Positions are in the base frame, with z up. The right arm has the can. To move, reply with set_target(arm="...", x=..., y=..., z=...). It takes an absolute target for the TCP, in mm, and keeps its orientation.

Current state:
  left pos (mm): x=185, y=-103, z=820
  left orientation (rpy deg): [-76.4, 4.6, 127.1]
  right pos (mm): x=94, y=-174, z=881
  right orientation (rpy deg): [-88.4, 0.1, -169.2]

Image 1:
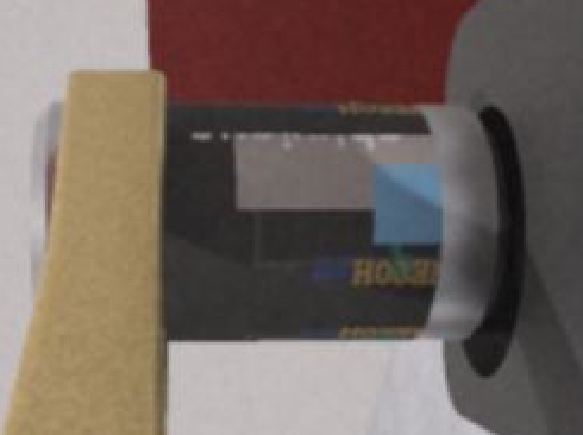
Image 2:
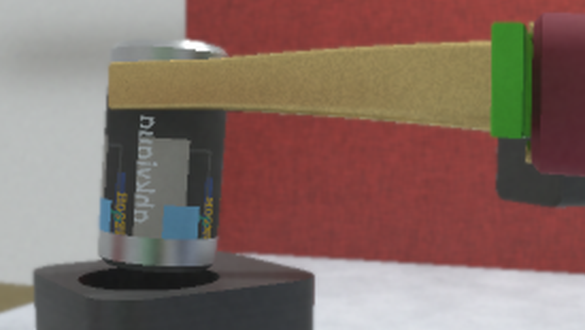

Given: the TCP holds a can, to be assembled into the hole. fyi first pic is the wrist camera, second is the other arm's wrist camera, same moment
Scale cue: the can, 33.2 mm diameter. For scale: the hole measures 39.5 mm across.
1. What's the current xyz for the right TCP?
x=94, y=-174, z=881
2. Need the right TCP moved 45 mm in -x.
set_target(arm="right", x=49, y=-174, z=881)
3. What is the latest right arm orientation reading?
[-88.4, 0.1, -169.2]
